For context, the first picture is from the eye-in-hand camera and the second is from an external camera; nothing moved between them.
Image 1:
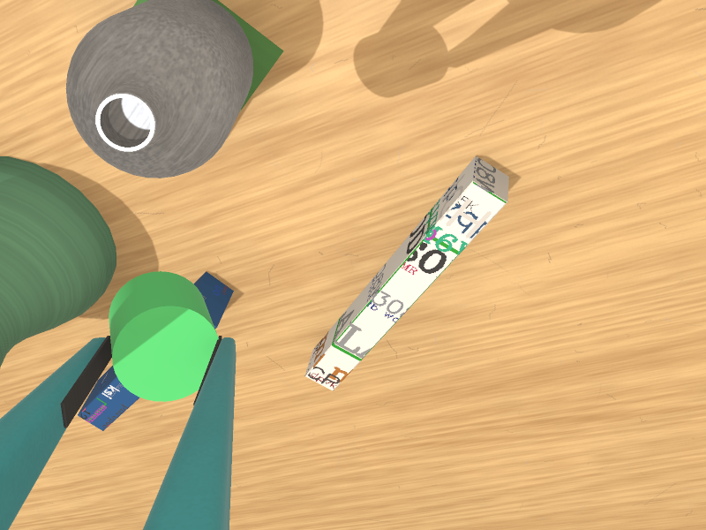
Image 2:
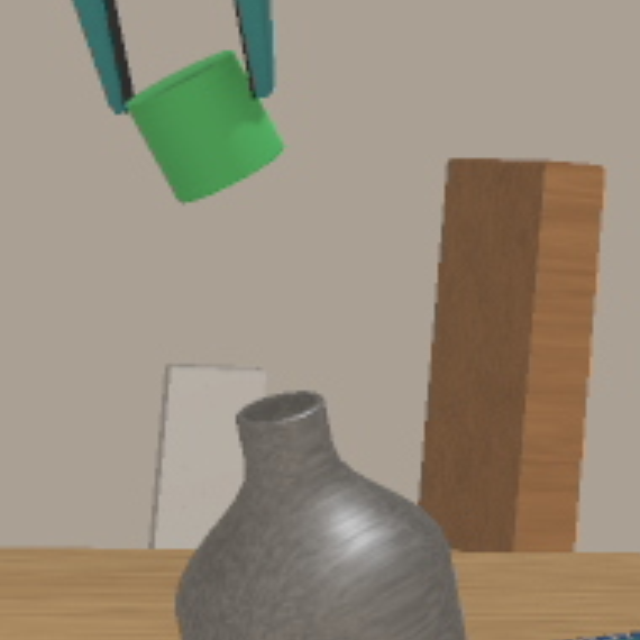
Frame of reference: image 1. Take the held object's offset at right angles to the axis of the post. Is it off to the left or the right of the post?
right
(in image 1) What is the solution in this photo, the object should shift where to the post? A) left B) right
A
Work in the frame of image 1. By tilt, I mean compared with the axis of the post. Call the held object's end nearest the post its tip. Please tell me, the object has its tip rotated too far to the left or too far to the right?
Too far to the left.
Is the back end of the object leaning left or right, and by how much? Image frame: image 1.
Right, 17°
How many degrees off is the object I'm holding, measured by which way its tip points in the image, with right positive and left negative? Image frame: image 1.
-17°
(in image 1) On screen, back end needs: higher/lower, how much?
Lower, 3°
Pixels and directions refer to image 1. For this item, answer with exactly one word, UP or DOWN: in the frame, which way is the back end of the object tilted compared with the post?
UP
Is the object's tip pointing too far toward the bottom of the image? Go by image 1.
Yes
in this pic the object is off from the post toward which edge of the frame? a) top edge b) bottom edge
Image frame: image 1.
b
